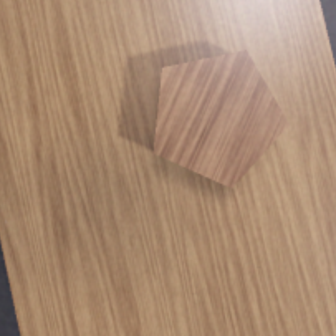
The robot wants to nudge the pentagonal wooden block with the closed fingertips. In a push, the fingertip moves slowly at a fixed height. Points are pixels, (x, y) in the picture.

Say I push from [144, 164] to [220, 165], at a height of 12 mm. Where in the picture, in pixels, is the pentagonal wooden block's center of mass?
[216, 117]

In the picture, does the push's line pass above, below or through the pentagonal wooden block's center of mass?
Below it

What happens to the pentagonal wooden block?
It slides, and turns counterclockwise by about 35° (seen from above).
